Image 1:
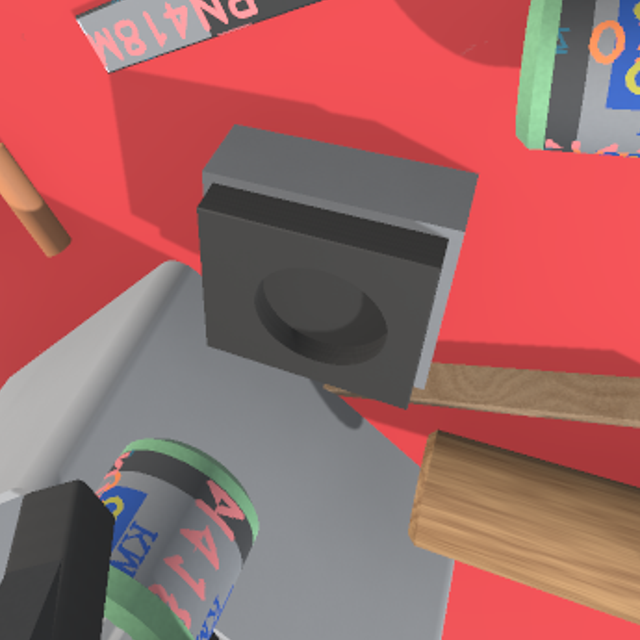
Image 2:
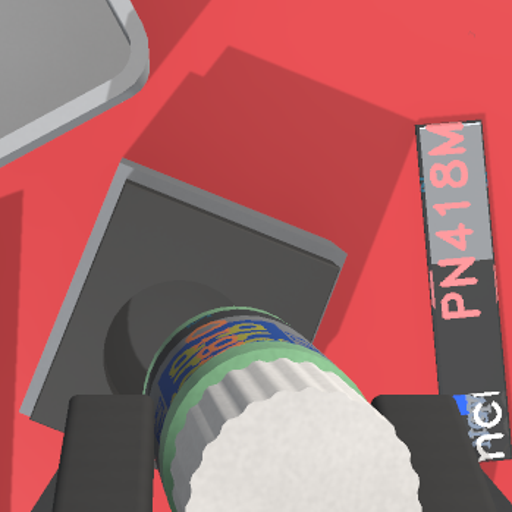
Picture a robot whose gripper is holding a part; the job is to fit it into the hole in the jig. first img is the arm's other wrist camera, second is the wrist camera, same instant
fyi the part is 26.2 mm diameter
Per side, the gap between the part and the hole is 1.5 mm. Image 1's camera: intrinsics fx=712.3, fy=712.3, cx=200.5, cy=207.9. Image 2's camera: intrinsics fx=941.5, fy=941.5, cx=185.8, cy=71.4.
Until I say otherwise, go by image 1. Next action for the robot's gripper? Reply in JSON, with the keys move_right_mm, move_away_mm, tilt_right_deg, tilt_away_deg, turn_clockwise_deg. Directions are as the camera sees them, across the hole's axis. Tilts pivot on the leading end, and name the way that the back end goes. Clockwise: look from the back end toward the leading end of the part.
{"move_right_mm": 9.0, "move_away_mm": 1.3, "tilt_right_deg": 4, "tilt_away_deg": 4, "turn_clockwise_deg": 0}
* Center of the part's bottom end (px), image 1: (192, 485)
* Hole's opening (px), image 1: (318, 318)
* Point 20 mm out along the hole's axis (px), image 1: (288, 392)
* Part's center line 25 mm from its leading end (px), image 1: (113, 623)
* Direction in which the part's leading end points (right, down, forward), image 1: [0.46, -0.53, 0.71]
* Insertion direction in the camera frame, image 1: [0.40, -0.62, 0.68]
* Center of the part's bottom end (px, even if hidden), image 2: (230, 394)
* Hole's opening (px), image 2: (179, 356)
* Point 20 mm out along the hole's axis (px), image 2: (182, 387)
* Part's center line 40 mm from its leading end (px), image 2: (303, 507)
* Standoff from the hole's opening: 46 mm
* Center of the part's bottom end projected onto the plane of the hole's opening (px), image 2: (211, 321)
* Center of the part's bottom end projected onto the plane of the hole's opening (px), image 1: (281, 297)

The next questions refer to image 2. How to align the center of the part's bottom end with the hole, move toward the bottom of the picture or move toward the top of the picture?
Down

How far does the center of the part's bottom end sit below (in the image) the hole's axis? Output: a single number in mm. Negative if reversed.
-7
